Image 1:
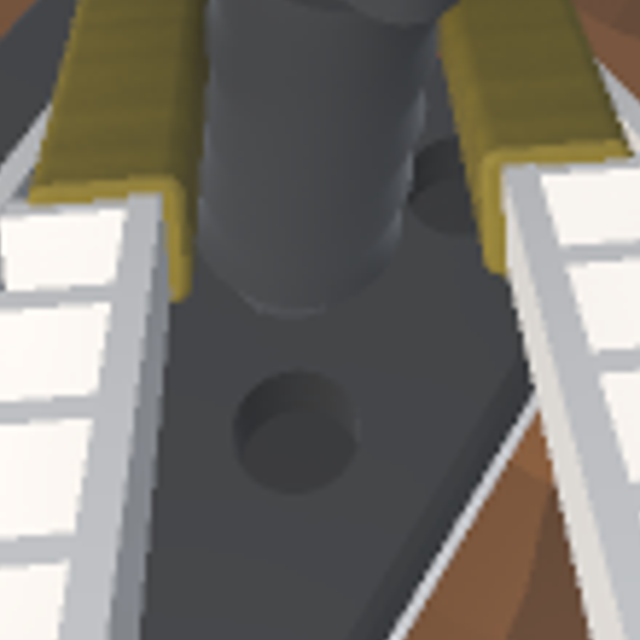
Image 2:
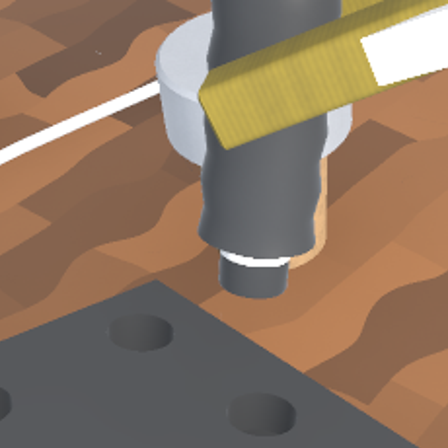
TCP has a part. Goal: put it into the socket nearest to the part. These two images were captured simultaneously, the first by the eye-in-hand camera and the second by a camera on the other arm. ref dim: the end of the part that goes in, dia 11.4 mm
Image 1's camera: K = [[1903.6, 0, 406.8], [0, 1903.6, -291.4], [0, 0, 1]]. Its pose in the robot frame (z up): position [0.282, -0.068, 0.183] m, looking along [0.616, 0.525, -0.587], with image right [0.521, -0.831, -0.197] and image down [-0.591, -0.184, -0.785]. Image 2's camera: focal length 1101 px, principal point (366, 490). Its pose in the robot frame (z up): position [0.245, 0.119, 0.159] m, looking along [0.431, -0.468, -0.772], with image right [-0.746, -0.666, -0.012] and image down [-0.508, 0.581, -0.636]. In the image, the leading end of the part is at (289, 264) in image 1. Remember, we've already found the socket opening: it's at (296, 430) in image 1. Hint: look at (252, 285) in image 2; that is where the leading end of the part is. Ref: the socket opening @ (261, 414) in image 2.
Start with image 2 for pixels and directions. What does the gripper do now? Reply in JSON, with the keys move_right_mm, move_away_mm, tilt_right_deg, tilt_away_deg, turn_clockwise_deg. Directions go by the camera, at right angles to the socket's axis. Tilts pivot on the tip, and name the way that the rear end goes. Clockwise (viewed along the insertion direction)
{"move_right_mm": 3.5, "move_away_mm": -1.2, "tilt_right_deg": 0, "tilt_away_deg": -7, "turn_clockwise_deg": 0}
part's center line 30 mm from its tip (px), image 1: (316, 69)
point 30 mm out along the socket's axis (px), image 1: (279, 276)
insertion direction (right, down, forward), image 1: [0.01, 0.73, 0.69]
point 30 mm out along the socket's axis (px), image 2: (275, 269)
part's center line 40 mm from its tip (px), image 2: (273, 32)
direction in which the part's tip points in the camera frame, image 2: [-0.14, 0.83, 0.55]
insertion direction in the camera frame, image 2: [-0.13, 0.75, 0.65]
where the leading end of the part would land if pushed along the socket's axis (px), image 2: (243, 408)
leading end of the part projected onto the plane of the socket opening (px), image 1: (302, 396)
